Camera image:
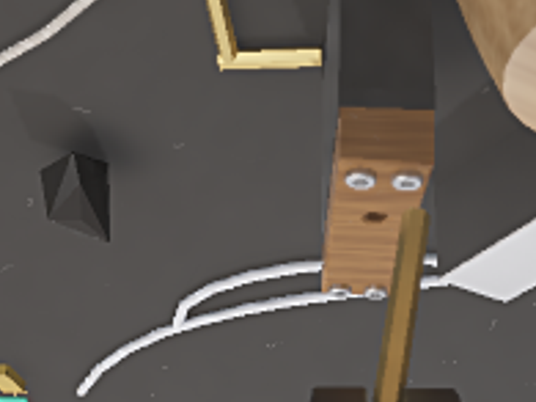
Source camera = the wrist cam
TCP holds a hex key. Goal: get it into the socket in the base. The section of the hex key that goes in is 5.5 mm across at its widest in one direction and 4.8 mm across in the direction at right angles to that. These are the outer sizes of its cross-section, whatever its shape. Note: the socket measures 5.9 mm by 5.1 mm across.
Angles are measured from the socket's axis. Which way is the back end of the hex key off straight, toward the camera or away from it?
Toward the camera, by 4.6°.
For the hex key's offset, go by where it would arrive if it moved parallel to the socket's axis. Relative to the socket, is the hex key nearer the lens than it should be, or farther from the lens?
Nearer
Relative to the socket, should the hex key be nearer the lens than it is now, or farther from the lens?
Farther
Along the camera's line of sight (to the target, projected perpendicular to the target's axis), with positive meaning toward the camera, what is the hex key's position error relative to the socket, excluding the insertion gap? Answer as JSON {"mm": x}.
{"mm": 21.4}
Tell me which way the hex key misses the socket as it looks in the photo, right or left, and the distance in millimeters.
Right, 8.4 millimeters
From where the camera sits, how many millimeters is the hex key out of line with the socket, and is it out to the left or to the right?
8.4 mm, to the right
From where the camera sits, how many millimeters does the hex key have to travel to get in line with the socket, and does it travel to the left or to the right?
8.4 mm, to the left
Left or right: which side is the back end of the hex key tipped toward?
Left
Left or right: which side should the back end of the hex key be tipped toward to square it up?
Right
